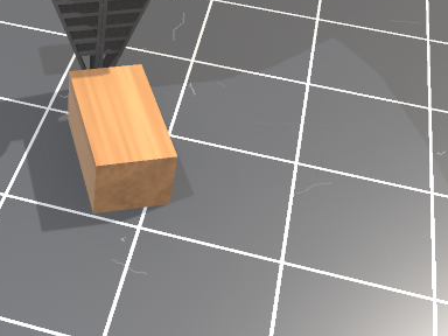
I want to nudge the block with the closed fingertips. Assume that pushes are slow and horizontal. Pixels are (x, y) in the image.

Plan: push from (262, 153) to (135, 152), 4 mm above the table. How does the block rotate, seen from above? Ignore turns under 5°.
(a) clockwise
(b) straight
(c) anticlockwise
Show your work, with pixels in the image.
In the image, it goes mostly left.
The center of mass is at (118, 136). Projected to the push's height, it's at (116, 152).
The push's line passes through the center of mass.
Pushing left, through the center of mass, slides it with almost no turn.
Answer: b
